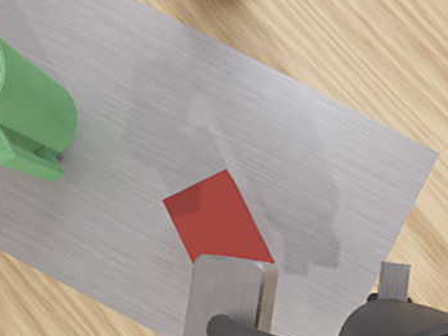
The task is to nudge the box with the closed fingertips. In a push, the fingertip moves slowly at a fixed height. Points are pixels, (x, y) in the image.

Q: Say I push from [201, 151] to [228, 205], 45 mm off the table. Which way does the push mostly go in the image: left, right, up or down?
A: down

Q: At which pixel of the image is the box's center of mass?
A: [222, 233]

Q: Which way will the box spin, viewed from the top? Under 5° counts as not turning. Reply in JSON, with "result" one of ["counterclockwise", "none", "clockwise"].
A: {"result": "clockwise"}
